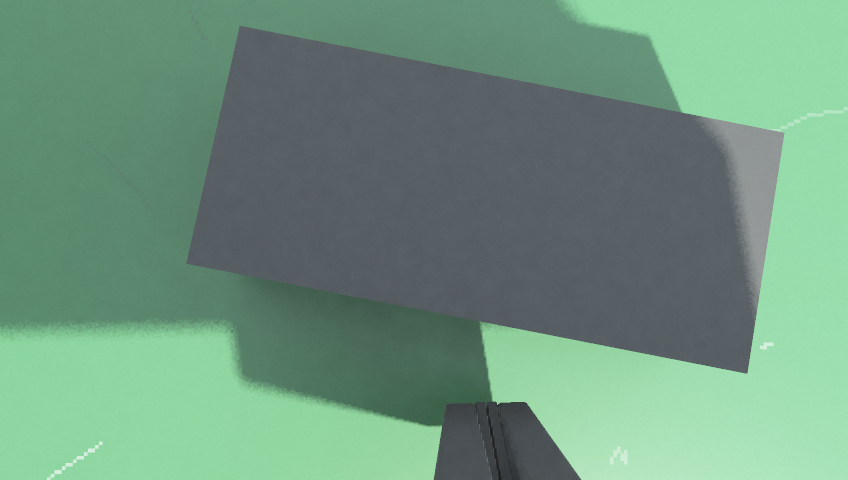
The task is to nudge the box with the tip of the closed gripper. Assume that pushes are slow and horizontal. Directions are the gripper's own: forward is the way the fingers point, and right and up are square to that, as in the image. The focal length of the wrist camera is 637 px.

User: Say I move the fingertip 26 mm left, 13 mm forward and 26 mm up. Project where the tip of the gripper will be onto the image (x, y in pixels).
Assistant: (310, 249)

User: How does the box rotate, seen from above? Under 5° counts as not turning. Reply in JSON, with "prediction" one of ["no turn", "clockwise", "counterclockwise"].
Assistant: {"prediction": "clockwise"}
